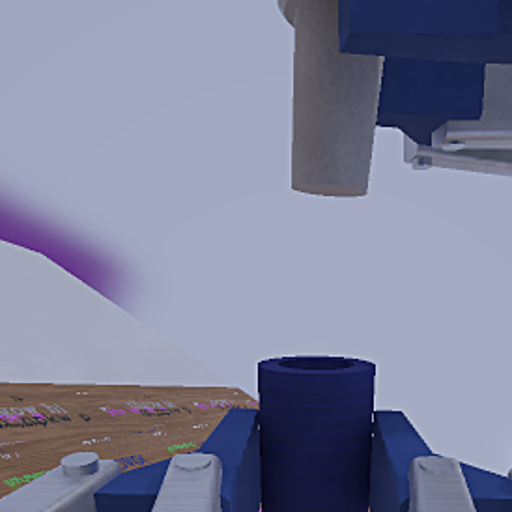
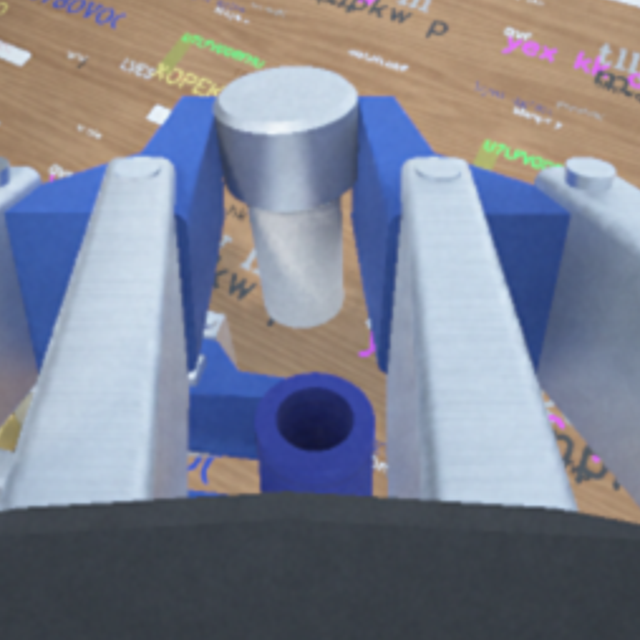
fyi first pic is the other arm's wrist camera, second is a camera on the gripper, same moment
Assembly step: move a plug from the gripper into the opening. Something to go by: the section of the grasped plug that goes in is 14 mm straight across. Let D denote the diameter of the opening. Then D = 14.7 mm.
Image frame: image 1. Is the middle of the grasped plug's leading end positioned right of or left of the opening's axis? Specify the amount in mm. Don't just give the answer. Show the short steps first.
Tip at (329, 190), opening at (316, 363)
Gap along the axis ≈ 29.4 mm
Pushed straight in, it lands at (326, 364)
Its miss has a component of 9.8 px right
Scale that way ≈ 5.26 px/mm
Offset = 9.8 / 5.26 = 1.9 mm
Answer: 1.9 mm right

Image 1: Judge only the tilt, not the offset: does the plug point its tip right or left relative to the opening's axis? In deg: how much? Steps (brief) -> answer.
Tip at (329, 190)
10 mm back along its center line: (334, 121)
If it were straight, that would be at (330, 122)
The difference has a component of 3.9 px right
At about 6.15 px/mm, that's 3.9 / 6.15 = 0.6 mm
Its back end leans asin(0.6 / 10) = 3° that way, so its tip points left
Answer: 3° left

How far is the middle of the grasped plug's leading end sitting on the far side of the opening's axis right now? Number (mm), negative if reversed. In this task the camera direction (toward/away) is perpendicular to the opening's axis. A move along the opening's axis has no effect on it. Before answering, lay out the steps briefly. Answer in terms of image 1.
Image 1: tip at (329, 190), opening at (316, 363)
Image 2: tip at (303, 298), opening at (314, 417)
Let g be the gap along the axis, d the offset away from image 1's camera, and s the offset to the right in image 1
s ≈ 1.9 mm
In image 1 it looks 28.9 mm out along the axis: 0.99 g + 0.15 d = 28.9
In image 2 it looks -1.4 mm across the axis (right is positive): 0.98 d - 0.2 s = -1.4
Solving: g = 29.3 mm, d = -1.0 mm
Answer: -1.0
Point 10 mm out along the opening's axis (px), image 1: (317, 309)
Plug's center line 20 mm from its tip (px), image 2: (294, 196)
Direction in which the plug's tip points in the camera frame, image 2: [0.08, 0.86, 0.50]
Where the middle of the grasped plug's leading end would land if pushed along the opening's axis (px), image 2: (307, 424)

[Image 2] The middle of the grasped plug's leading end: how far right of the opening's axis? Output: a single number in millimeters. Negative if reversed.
-1.4

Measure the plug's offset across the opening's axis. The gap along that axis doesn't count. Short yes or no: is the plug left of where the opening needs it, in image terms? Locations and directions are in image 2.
Yes
